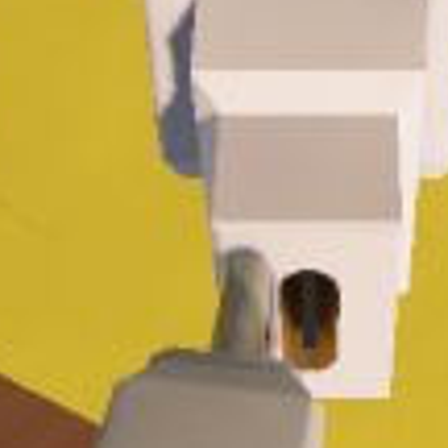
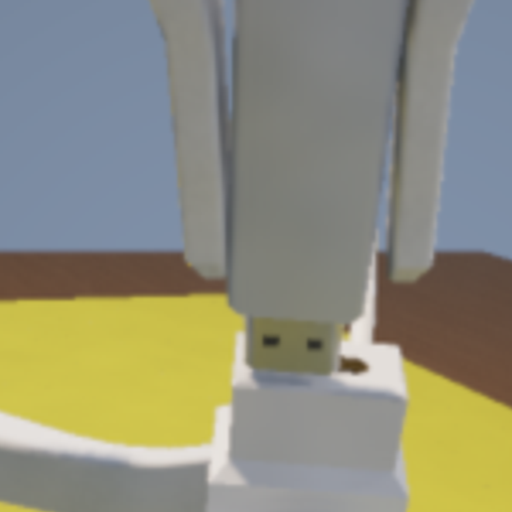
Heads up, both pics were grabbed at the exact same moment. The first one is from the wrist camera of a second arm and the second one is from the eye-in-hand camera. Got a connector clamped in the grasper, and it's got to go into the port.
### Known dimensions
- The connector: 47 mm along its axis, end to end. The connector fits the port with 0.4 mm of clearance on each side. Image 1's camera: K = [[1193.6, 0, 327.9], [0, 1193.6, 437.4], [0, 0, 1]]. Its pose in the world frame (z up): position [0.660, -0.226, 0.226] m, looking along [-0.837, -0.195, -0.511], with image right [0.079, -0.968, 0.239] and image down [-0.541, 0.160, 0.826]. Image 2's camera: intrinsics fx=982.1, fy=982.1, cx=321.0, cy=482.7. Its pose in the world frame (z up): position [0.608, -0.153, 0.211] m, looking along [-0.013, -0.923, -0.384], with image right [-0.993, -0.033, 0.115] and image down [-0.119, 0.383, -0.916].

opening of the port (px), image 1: (309, 324)
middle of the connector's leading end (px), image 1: (253, 307)
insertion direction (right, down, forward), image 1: [0.00, -0.84, 0.53]
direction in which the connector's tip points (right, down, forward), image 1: [0.12, -0.82, 0.55]
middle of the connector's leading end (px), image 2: (291, 365)
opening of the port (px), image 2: (320, 362)
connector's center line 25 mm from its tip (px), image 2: (314, 74)
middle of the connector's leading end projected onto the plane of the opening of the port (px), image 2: (289, 376)
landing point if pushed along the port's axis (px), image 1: (254, 292)
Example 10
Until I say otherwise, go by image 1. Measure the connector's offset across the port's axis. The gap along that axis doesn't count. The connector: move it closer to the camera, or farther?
Farther
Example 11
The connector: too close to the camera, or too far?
Too close
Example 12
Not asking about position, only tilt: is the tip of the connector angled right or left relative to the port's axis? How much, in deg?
right, 7 deg
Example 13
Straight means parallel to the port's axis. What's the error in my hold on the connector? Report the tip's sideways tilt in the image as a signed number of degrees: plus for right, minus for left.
7°
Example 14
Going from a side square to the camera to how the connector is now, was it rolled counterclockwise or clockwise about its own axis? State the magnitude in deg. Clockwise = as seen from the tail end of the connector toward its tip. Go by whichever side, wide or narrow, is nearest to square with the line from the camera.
counterclockwise, 9 deg
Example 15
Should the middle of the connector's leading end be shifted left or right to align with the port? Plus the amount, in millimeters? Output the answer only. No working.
right, 3.0 mm
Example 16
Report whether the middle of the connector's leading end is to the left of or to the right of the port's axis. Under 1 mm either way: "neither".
left
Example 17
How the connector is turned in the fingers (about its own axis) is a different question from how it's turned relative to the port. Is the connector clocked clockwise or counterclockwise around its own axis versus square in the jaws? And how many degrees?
0 deg
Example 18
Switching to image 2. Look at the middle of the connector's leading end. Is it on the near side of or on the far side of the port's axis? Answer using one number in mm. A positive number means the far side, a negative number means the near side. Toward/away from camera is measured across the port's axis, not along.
-3.0
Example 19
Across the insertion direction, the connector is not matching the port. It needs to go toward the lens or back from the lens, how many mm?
Back from the lens, 3.0 mm.
